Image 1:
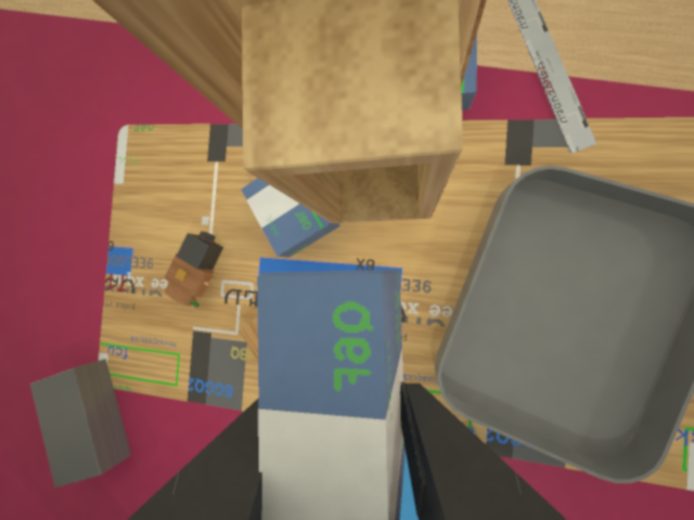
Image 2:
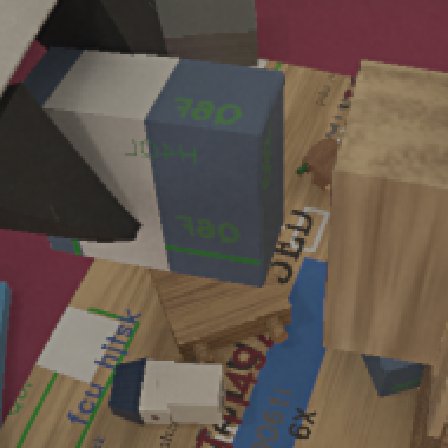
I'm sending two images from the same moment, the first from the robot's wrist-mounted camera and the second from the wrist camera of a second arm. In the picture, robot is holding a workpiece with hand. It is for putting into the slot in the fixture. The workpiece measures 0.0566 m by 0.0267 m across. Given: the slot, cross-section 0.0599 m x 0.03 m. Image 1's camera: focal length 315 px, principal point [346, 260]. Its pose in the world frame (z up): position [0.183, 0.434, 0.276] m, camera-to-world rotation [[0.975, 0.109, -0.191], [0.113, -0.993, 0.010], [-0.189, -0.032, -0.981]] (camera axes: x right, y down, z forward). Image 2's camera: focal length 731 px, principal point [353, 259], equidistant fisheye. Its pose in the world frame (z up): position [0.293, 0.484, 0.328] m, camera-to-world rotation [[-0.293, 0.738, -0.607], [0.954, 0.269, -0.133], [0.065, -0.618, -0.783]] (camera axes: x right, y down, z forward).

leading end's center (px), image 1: [347, 270]
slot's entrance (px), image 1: [369, 202]
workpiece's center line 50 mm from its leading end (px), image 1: [351, 445]
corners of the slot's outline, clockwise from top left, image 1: [277, 176], [431, 163], [419, 217], [340, 221]
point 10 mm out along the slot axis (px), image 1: [370, 237]
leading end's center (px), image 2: [273, 185]
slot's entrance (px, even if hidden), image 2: [340, 212]
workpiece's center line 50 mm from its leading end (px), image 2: [104, 159]
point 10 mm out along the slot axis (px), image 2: [302, 206]
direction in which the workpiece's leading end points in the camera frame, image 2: [0.99, 0.17, -0.05]
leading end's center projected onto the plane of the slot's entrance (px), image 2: [344, 196]
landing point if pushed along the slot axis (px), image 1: [346, 204]

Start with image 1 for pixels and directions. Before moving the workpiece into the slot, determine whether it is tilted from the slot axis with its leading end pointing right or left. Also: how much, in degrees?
0 deg

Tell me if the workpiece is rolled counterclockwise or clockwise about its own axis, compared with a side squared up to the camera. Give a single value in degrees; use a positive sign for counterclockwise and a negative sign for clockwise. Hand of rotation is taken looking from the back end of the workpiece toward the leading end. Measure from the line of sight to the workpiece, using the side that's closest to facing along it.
+13

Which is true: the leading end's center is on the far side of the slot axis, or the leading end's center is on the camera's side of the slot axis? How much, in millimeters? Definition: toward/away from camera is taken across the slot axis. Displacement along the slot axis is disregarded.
far side, 2.2 mm

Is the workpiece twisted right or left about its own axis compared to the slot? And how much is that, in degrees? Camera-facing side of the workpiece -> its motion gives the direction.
left, 2 deg

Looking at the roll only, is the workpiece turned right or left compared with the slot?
left

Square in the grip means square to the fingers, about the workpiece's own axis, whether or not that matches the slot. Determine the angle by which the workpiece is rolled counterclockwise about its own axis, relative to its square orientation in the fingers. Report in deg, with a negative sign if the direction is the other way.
+13

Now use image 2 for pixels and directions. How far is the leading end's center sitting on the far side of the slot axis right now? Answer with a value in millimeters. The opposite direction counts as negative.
+5.6

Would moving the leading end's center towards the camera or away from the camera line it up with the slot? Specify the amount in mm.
towards, 5.6 mm
